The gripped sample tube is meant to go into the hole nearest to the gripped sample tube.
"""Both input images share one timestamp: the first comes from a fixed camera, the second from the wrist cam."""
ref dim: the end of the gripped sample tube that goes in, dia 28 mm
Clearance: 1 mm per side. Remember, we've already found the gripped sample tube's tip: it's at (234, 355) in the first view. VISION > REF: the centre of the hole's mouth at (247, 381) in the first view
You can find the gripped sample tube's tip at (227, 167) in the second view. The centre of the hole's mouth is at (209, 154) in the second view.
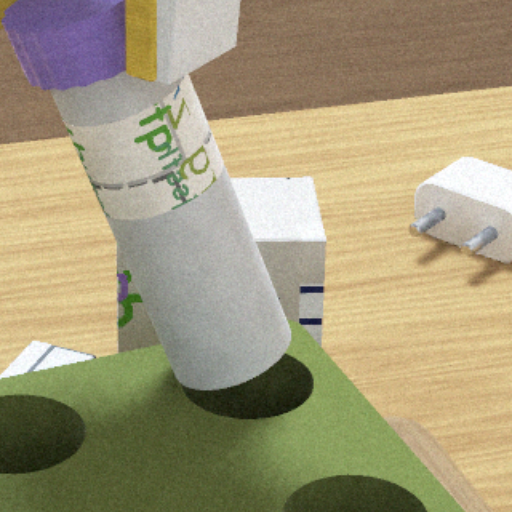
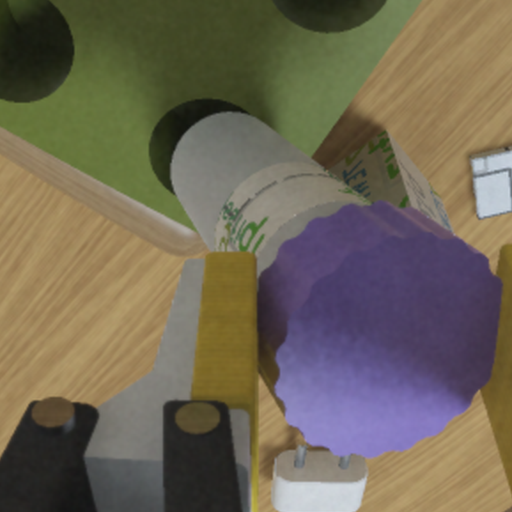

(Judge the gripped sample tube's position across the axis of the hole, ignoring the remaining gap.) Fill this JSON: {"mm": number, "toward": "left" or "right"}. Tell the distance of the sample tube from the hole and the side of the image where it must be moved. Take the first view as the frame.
{"mm": 3.1, "toward": "right"}
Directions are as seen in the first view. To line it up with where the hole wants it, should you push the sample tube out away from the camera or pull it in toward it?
Pull in
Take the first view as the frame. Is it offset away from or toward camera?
Away
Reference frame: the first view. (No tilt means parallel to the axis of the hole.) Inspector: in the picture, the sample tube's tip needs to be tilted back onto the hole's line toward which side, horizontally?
Left
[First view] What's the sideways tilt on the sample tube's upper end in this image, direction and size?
Left, 21°
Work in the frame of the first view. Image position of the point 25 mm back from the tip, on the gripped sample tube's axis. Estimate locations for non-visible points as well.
(196, 264)
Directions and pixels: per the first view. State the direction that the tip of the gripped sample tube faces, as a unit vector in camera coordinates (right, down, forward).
[0.34, 0.83, 0.43]
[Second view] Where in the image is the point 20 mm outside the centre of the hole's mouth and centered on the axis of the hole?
(203, 195)
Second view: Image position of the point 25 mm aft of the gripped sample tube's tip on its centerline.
(255, 199)
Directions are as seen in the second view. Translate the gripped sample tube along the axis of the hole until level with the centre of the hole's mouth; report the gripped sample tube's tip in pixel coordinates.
(227, 158)
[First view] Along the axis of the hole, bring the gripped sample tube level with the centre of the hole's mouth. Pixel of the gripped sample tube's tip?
(233, 372)
